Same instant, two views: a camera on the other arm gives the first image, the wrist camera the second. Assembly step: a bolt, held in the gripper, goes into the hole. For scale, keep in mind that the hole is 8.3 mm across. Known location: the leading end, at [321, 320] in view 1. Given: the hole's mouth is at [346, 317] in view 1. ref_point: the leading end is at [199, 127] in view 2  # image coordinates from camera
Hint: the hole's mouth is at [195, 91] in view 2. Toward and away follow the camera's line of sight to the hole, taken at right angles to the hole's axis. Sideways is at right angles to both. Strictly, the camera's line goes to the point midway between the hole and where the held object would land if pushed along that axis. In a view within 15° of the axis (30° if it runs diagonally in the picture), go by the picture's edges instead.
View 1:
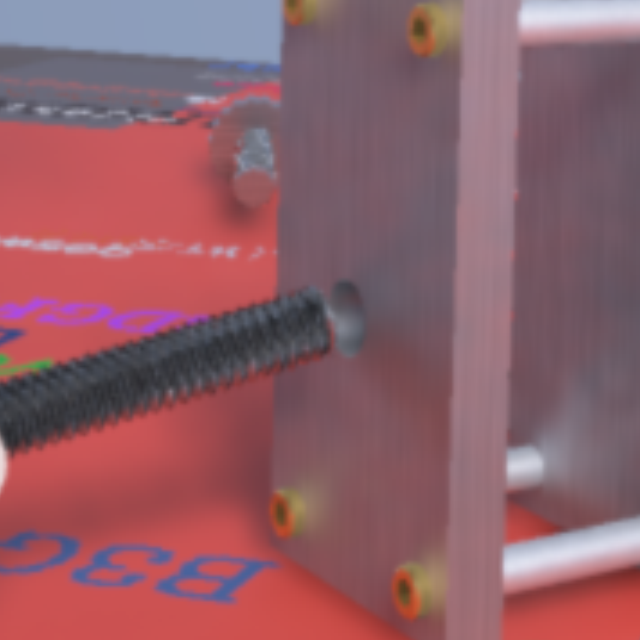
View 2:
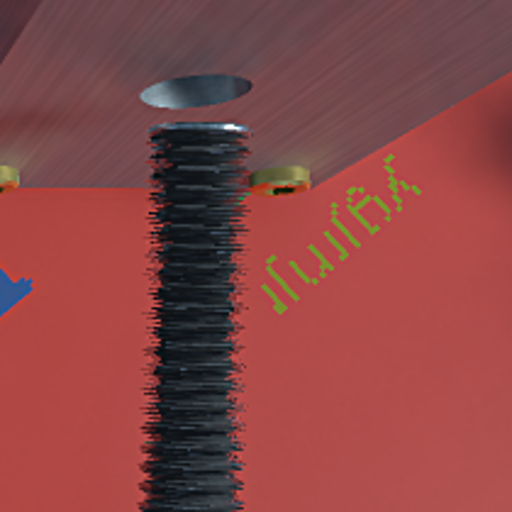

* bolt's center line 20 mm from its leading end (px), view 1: [141, 376]
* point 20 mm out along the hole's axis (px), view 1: [170, 341]
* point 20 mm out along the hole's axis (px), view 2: [216, 344]
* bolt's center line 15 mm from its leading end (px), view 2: [194, 319]
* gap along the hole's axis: 3.0 mm
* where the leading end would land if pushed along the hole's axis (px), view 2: [196, 91]
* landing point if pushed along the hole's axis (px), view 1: [346, 317]
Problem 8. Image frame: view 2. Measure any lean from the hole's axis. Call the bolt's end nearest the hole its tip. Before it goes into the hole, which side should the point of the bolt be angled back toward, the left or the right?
It should be angled back toward the left.
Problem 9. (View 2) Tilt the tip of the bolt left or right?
Left
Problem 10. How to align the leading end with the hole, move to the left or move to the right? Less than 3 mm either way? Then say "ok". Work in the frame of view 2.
ok
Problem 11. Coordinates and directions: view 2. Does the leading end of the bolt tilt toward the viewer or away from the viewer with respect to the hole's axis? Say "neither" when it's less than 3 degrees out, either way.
toward
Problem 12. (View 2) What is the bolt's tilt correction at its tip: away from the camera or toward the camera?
The tip needs 9° away from the camera.
